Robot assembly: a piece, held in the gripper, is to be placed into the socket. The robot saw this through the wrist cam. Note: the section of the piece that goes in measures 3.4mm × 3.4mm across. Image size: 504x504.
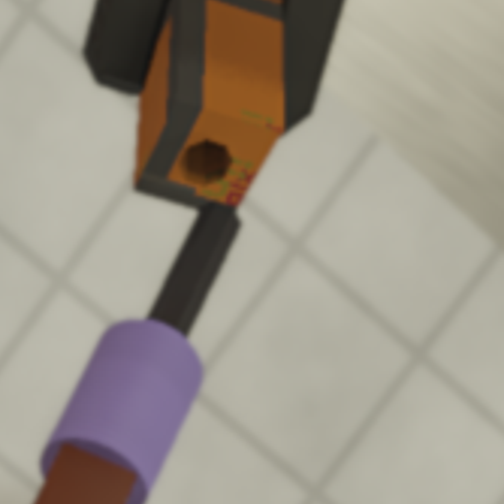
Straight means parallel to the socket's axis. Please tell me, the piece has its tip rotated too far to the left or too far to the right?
Too far to the right.

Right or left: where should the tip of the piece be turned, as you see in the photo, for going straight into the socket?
left

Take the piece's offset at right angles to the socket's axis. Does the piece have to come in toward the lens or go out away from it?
out

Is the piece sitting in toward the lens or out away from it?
in

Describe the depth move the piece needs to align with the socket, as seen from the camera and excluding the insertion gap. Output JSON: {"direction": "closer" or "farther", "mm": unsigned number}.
{"direction": "farther", "mm": 1.5}

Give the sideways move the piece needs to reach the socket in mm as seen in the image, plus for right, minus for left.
-1.2 mm

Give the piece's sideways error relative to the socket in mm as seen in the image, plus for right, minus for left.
+1.2 mm

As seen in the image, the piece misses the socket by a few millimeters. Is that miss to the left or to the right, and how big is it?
To the right, 1.2 mm

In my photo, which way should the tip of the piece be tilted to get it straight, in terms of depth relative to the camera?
Away from the camera

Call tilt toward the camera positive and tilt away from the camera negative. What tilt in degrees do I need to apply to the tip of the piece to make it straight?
-4°
